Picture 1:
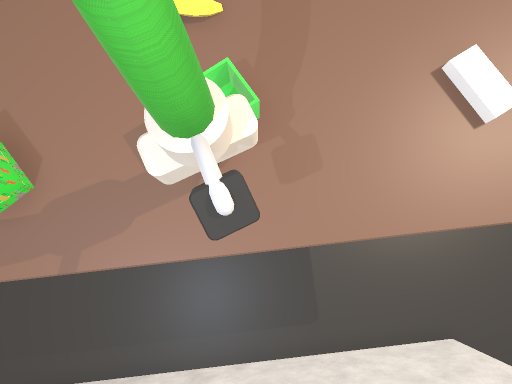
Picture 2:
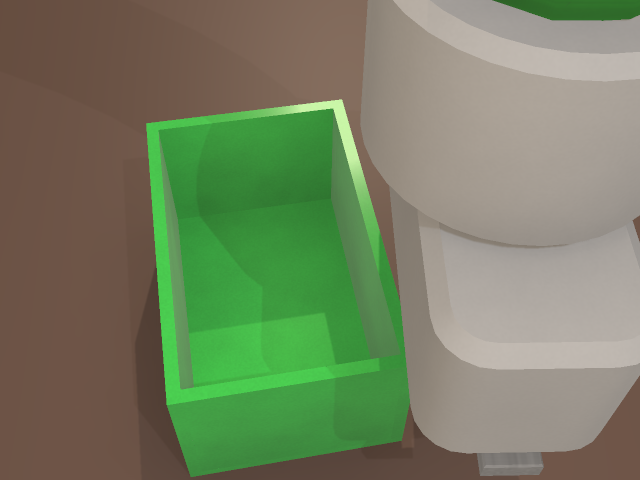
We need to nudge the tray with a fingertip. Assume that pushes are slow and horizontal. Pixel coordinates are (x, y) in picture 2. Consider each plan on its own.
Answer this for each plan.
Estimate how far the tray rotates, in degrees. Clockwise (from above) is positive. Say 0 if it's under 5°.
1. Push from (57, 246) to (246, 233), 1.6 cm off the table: 25
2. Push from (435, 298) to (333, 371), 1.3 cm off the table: 24
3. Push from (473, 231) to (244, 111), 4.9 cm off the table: -30
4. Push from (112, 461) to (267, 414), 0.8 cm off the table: -27
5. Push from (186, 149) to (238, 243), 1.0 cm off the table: 0
